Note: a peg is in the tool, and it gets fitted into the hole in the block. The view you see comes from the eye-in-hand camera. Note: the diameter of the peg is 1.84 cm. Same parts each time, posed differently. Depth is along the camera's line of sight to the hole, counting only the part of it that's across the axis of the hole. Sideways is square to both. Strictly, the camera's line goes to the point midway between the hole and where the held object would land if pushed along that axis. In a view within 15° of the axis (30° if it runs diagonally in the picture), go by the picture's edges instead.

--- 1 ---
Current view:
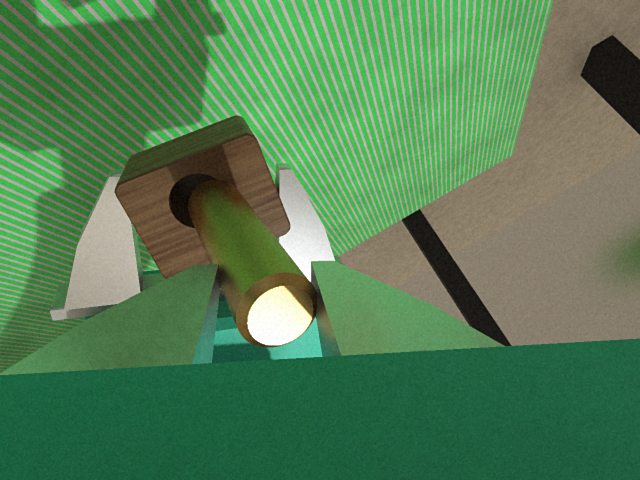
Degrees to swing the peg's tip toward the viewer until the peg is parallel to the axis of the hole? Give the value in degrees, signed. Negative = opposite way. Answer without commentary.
-0.2

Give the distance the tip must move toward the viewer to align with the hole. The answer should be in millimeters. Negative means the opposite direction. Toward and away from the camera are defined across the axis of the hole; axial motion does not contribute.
0.3
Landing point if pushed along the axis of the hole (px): (214, 201)

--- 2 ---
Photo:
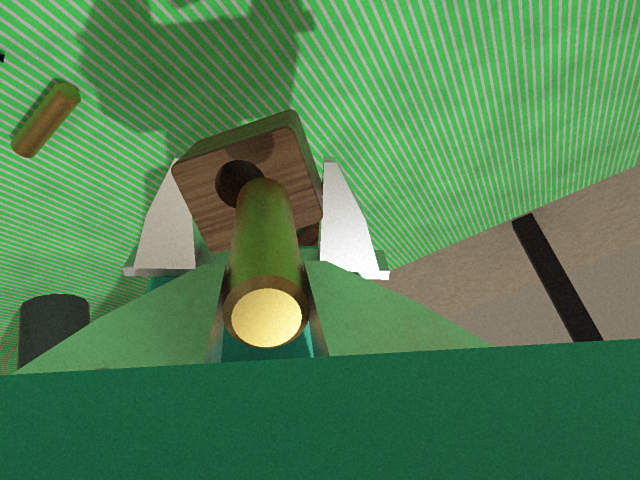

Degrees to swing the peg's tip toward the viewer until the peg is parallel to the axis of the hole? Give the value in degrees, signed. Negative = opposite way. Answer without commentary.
3.5

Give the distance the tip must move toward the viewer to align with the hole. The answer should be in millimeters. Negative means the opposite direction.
-4.4
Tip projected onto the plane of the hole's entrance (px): (268, 184)

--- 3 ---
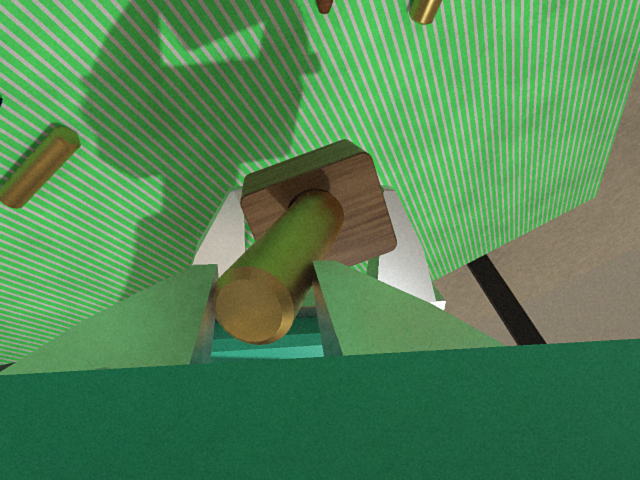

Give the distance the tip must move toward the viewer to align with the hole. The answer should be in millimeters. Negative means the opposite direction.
-1.1
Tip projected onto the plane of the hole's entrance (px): (317, 210)

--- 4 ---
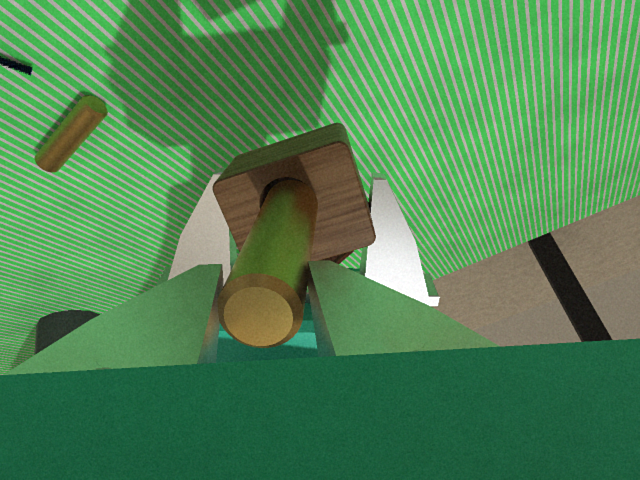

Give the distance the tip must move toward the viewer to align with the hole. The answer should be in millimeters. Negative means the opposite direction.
-0.9
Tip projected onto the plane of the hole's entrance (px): (292, 203)
